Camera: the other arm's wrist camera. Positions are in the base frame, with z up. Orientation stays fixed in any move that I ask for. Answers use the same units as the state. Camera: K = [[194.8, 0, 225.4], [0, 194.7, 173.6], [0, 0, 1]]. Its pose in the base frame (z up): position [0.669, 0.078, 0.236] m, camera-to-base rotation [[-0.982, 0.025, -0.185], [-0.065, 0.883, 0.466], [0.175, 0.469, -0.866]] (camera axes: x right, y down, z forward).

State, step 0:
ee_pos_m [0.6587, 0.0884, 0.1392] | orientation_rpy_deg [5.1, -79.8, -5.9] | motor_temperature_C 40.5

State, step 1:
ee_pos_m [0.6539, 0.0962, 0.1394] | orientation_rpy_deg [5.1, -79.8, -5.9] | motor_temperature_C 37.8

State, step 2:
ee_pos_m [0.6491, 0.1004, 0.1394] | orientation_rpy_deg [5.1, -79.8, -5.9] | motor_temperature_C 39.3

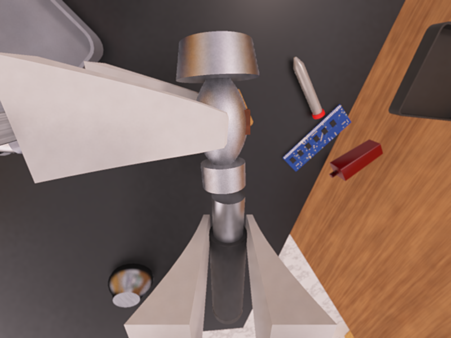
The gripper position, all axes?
[0.6491, 0.1004, 0.1394]
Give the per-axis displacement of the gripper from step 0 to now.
[-0.0096, 0.0120, 0.0002]
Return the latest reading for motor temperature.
39.3 C
